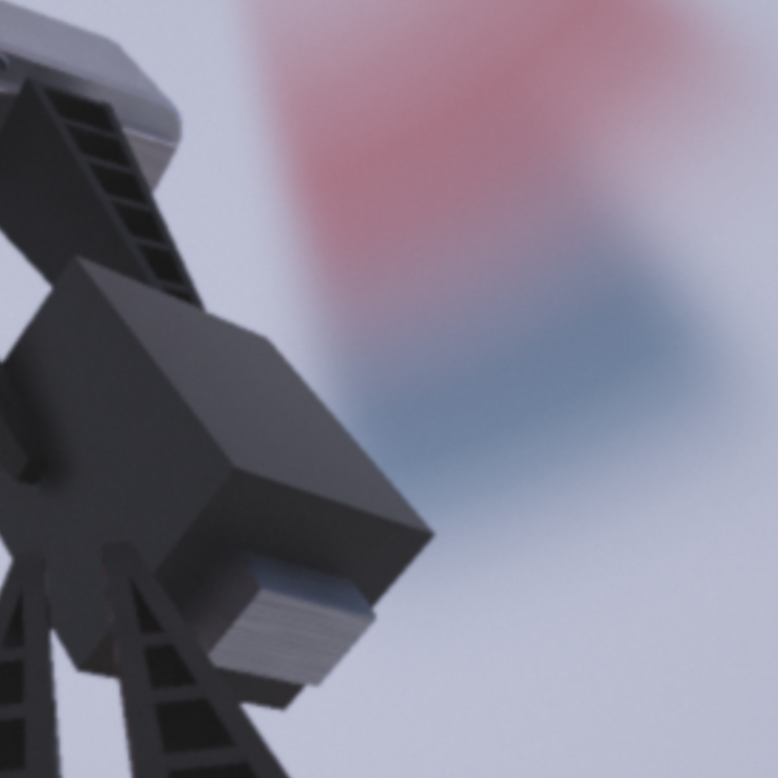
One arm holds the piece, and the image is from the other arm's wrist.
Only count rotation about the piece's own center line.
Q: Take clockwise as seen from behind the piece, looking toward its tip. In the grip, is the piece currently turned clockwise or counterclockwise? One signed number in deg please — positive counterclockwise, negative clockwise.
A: +8

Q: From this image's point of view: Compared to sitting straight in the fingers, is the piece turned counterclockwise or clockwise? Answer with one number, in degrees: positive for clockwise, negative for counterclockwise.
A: +8

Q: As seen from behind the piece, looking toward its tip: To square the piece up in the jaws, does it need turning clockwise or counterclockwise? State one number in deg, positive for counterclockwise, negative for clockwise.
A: -8
